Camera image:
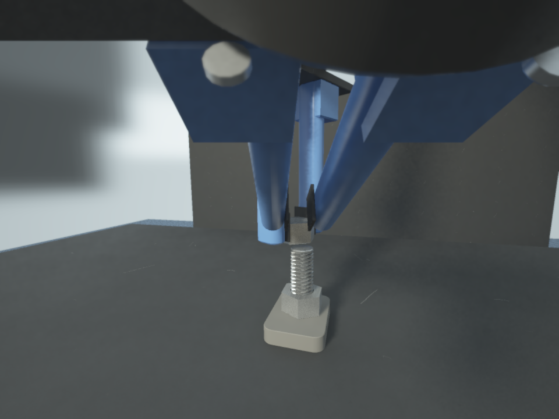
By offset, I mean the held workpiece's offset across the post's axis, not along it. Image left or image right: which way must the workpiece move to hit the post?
Image right
